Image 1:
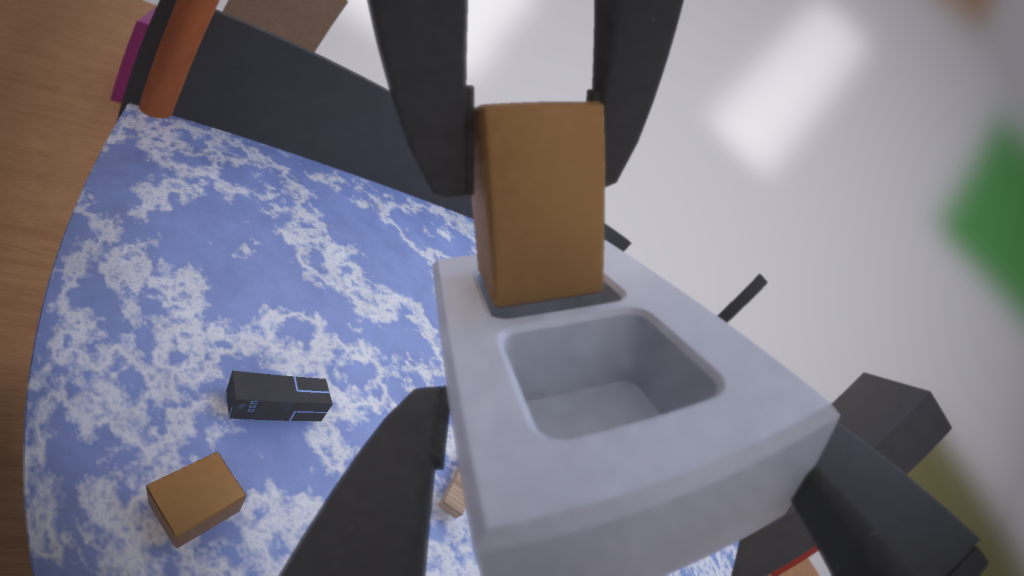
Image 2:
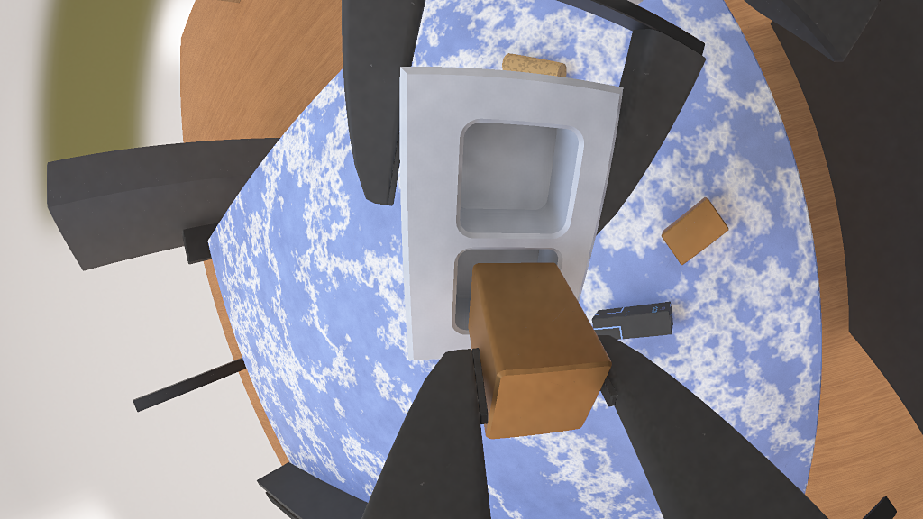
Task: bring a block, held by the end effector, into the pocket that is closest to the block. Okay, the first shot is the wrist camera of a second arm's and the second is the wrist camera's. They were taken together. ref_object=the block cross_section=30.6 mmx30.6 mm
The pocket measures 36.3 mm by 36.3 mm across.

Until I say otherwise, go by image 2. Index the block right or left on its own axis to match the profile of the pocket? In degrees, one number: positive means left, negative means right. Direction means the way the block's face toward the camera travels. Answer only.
0
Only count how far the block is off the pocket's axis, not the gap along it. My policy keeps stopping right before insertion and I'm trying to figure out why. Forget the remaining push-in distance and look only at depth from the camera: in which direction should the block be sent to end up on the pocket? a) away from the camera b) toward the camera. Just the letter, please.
b
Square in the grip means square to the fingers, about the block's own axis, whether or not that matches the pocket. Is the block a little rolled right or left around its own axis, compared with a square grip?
Right
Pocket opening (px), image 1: (543,281)
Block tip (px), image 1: (536,280)
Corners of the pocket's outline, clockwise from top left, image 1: (474,269), (578,255), (628,297), (493,318)
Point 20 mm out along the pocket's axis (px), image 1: (541,214)
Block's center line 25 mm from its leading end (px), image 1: (532,196)
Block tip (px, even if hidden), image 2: (511,297)
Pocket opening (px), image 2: (506,294)
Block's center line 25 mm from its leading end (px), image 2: (526,343)
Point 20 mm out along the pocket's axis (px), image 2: (517,330)
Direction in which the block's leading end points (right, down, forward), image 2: [-0.09, -0.51, 0.85]
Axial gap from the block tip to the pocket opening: 0.2 mm
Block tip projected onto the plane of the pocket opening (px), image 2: (510,296)
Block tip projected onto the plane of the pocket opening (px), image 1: (536,281)
